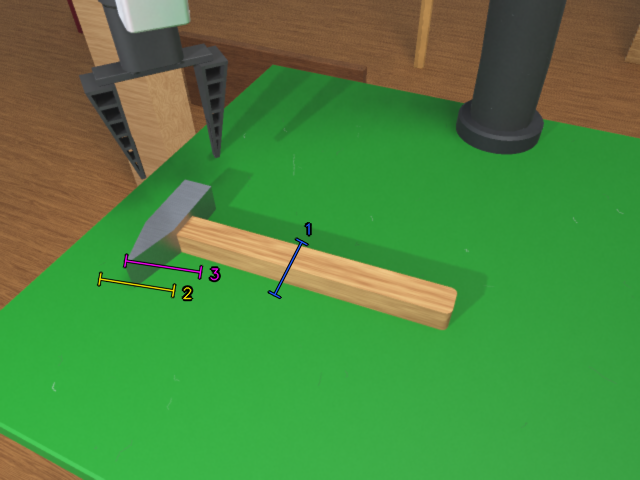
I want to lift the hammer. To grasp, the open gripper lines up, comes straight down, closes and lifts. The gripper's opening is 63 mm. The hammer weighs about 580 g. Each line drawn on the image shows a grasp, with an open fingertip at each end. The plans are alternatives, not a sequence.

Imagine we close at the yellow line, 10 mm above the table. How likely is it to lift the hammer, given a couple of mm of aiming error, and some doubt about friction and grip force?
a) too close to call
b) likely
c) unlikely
c

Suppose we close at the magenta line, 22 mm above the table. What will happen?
It swings in the fingers, since they grip too far from its center of mass.
